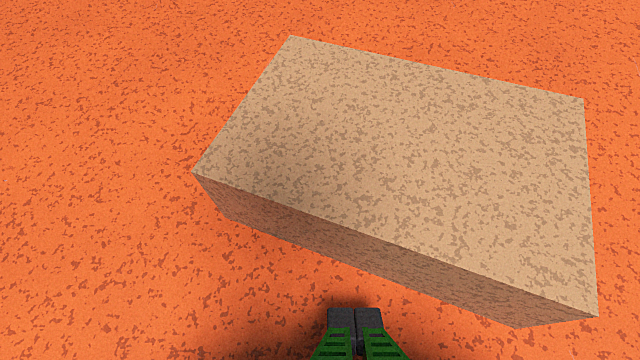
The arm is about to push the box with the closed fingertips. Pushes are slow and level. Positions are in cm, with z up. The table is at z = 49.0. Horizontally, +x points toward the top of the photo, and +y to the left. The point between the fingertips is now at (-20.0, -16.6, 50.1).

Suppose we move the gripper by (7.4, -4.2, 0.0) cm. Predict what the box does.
It slides, and turns counterclockwise by about 30° (seen from above).
